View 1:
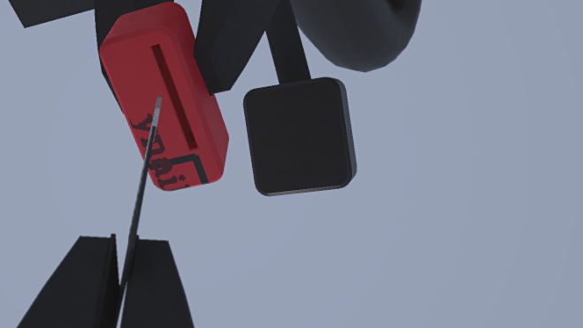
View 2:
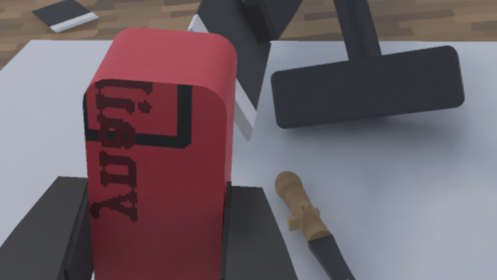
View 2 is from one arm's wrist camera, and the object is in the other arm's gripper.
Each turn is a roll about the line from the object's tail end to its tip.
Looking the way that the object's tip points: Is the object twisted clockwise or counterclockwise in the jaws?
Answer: clockwise
